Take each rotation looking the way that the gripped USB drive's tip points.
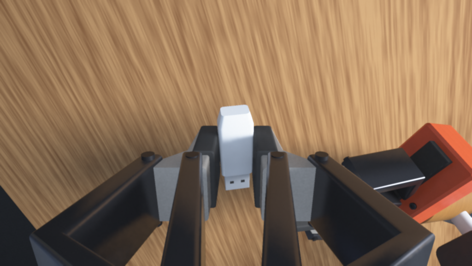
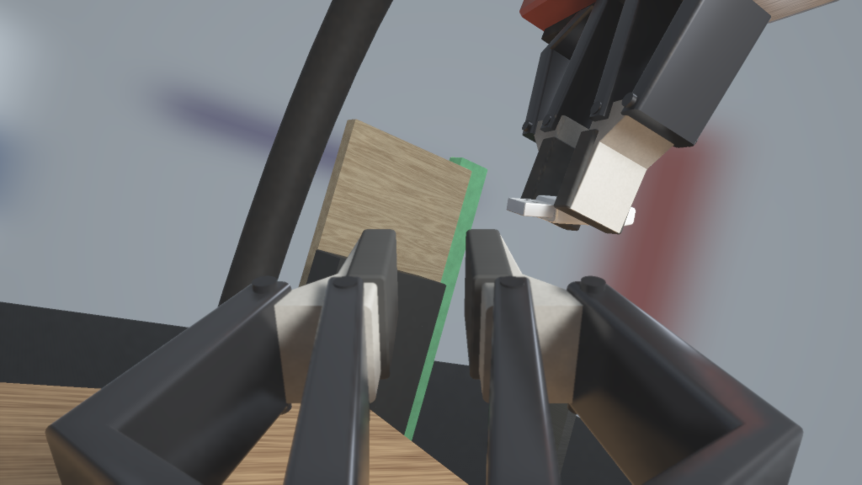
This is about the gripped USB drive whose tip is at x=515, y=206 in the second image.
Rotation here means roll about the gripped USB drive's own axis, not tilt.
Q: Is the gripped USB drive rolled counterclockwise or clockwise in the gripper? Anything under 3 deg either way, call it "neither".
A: Counterclockwise
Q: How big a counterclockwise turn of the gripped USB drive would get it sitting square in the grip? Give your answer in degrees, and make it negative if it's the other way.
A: -9
